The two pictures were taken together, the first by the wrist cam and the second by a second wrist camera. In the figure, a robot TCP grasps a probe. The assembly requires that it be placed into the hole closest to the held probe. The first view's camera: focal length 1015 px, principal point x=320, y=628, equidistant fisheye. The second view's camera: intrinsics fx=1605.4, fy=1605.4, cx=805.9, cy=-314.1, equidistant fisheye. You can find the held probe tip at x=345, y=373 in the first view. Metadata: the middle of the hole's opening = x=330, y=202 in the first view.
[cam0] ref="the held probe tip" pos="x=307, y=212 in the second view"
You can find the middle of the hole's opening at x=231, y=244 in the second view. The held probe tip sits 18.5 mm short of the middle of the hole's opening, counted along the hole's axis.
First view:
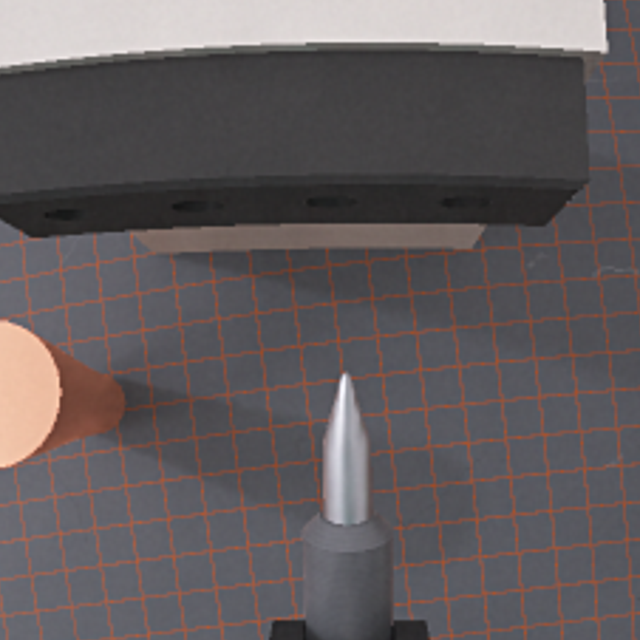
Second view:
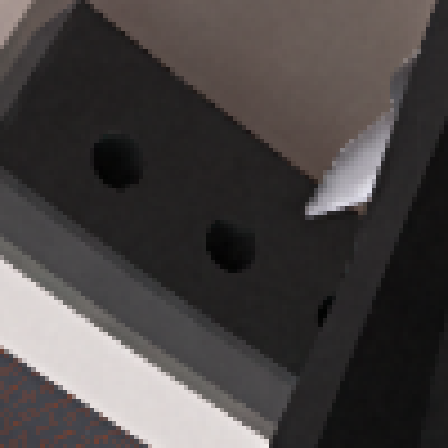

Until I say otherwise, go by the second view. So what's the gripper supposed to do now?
Tilt the probe's tail end 13 degrees down in the image and 16 degrees closer to the camera, pivoting on its tip. Move the probe 2 mm farther from the camera. Then push it straight in.
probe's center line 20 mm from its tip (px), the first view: x=348, y=546
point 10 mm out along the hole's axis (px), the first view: x=331, y=294
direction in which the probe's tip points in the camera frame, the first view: [-0.02, -0.85, -0.52]
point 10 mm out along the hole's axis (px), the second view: x=279, y=227
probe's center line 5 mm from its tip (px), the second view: x=341, y=187
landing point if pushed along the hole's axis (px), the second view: x=216, y=245
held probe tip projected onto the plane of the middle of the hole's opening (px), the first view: x=343, y=199
